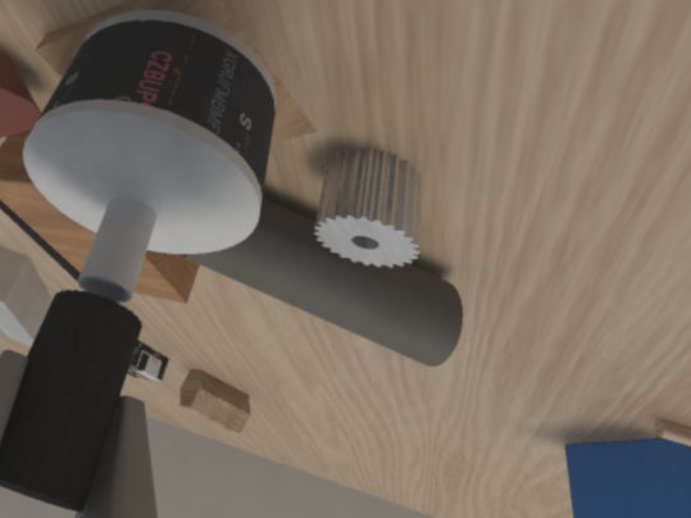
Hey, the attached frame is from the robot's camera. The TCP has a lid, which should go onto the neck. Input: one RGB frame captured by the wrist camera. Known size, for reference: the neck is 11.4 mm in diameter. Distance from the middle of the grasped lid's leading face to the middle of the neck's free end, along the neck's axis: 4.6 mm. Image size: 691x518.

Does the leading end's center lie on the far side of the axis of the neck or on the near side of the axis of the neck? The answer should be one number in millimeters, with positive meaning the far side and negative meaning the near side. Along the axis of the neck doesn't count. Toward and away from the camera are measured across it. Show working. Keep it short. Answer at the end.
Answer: Leading end at (98, 312), neck at (104, 290)
Gap along the axis ≈ 4.6 mm
Pushed straight on, it lands at (106, 288)
Its miss has a component of 2.8 px to the near side
Scale that way ≈ 1.83 px/mm
Offset = 2.8 / 1.83 = 1.5 mm
Final answer: -1.5

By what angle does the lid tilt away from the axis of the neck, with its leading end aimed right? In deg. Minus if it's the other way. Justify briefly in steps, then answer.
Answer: Leading end at (98, 312)
20 mm back along its center line: (50, 435)
If it were straight, that would be at (54, 436)
The difference has a component of 4.0 px left
At about 6.08 px/mm, that's 4.0 / 6.08 = 0.7 mm
Its back end leans asin(0.7 / 20) = 2° that way, so its leading end points right
Final answer: 2

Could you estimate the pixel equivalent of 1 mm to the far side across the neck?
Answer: 1.8
